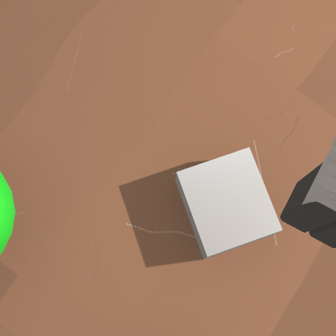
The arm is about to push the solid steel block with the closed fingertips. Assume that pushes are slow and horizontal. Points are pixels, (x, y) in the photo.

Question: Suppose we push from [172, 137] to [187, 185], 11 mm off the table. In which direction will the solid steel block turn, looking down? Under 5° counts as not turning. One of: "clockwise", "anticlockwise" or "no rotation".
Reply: anticlockwise

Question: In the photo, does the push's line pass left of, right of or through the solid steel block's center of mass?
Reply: Left of it

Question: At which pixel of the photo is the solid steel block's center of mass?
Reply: [226, 204]

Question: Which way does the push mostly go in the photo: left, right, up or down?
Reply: down
